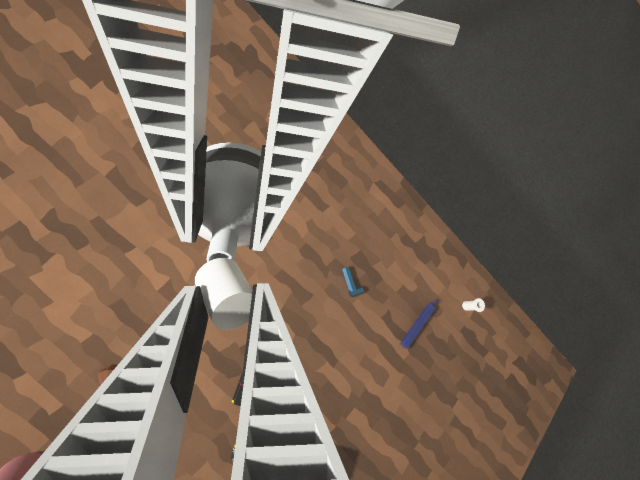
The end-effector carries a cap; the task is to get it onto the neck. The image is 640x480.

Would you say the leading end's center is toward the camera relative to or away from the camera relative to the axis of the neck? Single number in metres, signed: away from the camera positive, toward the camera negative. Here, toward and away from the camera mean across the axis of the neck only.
0.0032
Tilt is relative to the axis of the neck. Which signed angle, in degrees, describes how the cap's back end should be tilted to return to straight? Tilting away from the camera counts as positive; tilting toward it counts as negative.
+13°
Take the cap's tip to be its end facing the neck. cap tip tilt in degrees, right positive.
-25
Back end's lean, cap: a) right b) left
a
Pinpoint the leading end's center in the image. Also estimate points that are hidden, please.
x=217, y=275
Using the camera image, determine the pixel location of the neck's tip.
x=220, y=260
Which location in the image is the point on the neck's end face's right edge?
x=233, y=263
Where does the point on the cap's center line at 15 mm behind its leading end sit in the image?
x=231, y=302
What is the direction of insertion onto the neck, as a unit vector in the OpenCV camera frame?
[-0.03, -0.70, 0.71]
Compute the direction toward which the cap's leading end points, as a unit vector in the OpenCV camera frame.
[-0.49, -0.56, 0.67]
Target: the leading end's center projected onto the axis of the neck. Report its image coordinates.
x=218, y=269
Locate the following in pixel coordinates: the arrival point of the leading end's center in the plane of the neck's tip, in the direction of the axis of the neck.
x=219, y=266
